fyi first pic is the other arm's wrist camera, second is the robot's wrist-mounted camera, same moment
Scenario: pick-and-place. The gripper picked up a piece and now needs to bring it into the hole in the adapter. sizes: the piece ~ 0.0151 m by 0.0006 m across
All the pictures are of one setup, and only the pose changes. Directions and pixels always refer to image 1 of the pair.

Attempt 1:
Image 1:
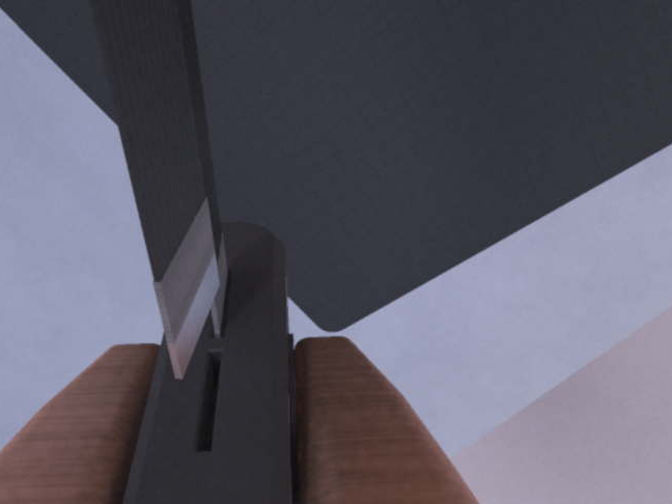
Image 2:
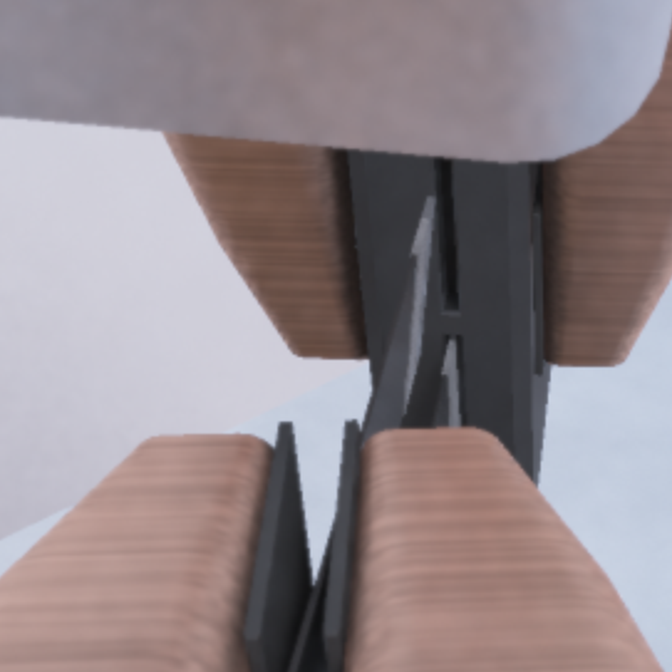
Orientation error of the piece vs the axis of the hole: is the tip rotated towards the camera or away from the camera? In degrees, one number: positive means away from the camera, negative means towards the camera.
0
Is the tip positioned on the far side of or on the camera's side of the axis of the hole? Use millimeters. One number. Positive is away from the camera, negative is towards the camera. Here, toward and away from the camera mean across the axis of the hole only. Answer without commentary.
-1.6
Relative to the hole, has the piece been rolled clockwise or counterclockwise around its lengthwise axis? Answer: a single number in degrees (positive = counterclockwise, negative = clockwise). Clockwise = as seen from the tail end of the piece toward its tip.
-8
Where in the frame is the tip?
(199, 326)
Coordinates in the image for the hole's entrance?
(209, 395)
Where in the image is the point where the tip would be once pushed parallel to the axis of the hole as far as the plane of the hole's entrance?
(213, 404)
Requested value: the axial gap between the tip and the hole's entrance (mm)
10.8 mm

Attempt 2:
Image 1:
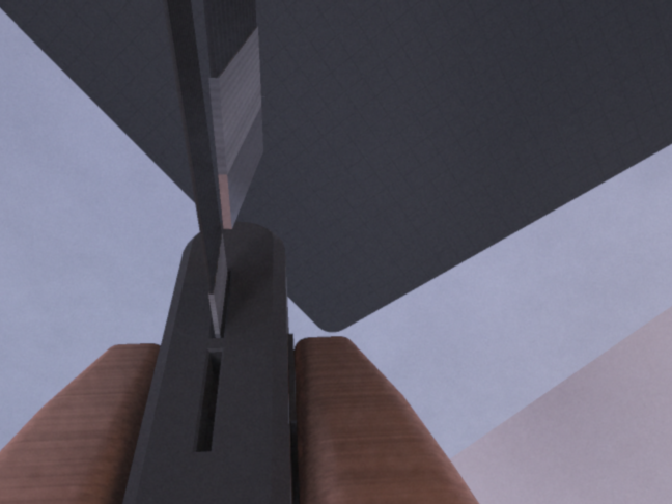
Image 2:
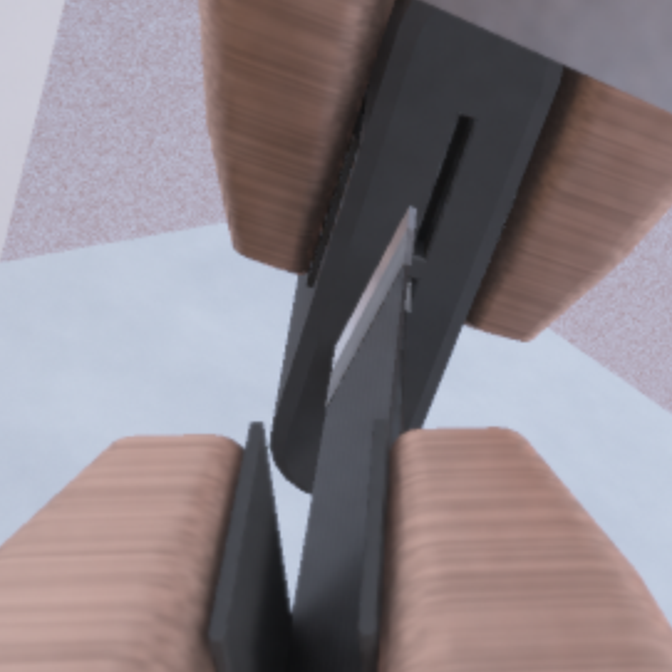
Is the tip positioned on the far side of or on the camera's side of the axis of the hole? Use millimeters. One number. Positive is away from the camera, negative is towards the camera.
-2.2
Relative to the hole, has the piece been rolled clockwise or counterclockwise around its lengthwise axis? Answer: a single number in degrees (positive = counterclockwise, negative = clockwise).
-8
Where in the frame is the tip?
(245, 185)
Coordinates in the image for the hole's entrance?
(209, 395)
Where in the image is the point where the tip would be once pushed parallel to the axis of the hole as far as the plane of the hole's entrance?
(266, 400)
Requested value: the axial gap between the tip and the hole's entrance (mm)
24.9 mm

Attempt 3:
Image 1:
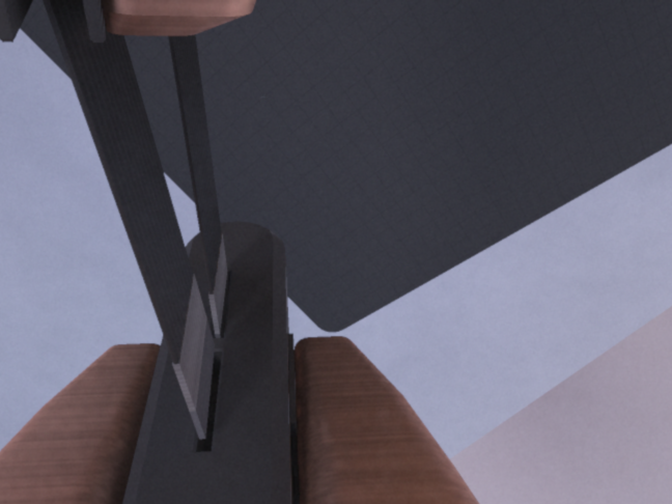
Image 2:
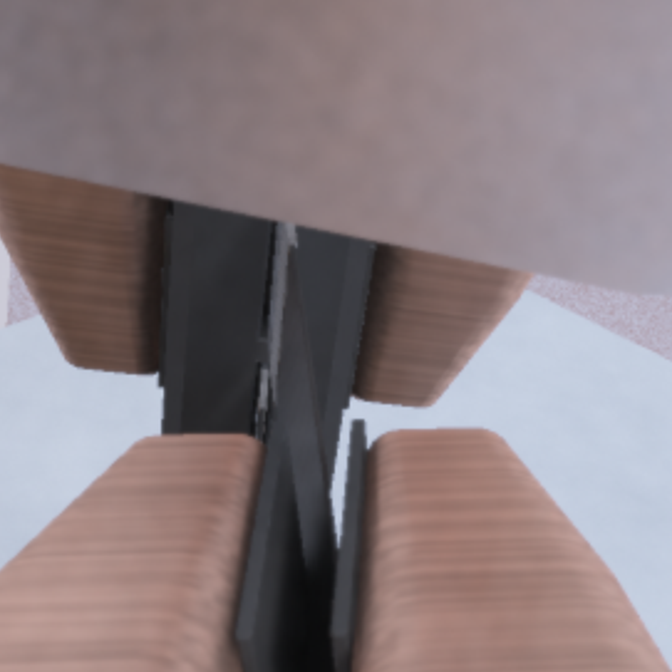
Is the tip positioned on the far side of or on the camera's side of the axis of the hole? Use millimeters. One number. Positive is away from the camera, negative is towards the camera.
-0.3
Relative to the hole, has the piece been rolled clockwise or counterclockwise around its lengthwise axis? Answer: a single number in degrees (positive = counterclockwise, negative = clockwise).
1
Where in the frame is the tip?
(207, 387)
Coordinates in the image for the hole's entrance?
(209, 395)
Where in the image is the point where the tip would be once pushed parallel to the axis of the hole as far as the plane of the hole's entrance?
(209, 397)
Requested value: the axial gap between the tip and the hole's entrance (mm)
1.4 mm
